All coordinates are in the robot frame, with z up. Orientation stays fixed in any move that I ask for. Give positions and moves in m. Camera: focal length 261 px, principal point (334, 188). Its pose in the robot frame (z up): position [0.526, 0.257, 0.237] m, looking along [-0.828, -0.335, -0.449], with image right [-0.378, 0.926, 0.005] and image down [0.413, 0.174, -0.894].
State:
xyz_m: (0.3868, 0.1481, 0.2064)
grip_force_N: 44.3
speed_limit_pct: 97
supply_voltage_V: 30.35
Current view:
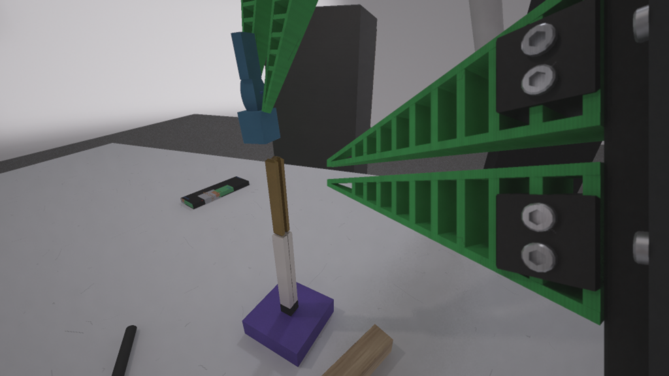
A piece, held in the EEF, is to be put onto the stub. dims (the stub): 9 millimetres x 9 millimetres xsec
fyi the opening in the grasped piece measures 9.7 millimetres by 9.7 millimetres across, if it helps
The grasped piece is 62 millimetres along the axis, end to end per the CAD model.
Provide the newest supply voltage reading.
30.35 V
